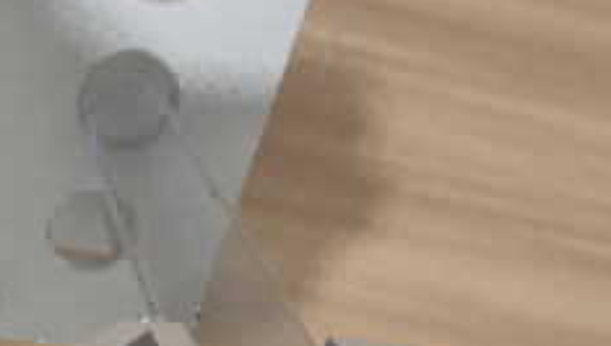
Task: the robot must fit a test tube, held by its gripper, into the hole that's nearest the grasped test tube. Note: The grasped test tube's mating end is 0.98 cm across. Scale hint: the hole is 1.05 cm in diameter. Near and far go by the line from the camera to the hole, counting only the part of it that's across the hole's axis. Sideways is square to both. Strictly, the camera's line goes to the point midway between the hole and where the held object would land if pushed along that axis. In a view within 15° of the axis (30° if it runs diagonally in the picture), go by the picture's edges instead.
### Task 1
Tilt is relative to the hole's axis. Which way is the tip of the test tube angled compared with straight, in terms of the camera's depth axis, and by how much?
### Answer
Toward the camera, 3°
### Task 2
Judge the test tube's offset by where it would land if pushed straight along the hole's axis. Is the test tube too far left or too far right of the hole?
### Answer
left
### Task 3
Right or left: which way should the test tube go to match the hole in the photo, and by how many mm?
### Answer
Right, 1.1 mm
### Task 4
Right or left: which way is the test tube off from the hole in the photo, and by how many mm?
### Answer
Left, 1.1 mm
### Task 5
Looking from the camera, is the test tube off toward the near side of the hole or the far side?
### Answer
Far side
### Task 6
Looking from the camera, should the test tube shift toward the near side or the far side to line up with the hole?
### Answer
Near side
